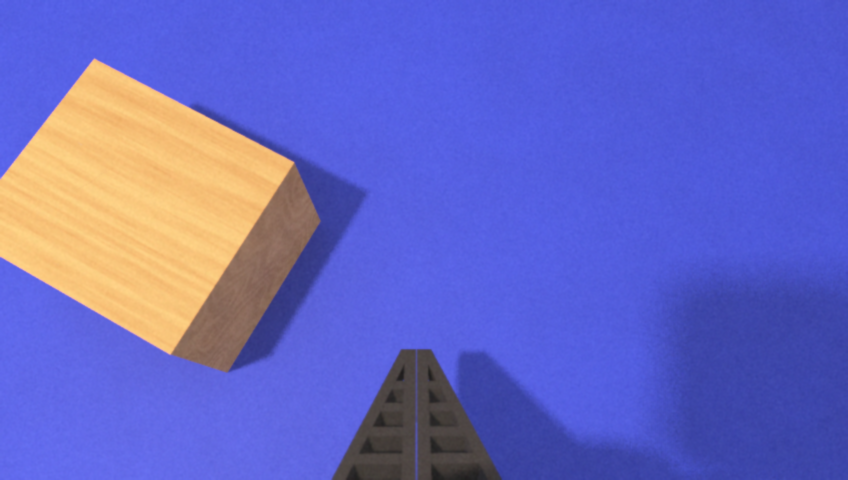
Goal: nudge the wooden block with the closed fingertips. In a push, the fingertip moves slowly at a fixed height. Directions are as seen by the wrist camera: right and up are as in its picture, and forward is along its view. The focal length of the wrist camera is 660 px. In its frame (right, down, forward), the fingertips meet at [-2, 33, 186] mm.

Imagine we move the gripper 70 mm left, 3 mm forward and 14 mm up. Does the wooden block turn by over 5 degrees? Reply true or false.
true

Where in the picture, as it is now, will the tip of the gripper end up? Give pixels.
[173, 305]

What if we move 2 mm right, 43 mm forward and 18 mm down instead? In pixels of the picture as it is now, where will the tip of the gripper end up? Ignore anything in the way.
[423, 386]

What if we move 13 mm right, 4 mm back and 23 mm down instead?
[464, 441]

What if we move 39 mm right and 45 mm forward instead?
[529, 332]

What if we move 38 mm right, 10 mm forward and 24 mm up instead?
[544, 267]
